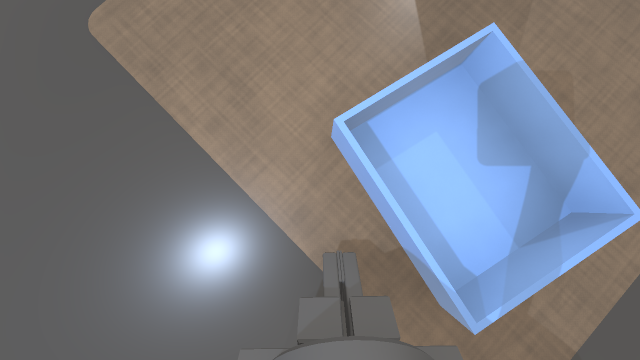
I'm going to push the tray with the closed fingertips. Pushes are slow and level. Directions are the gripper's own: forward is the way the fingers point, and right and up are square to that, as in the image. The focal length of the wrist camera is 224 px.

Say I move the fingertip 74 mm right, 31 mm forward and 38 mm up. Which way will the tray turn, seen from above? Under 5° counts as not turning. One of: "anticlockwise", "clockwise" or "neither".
neither

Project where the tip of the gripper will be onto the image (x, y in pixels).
(453, 178)

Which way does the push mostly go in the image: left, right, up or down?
right

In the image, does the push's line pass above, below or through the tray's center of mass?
Through it
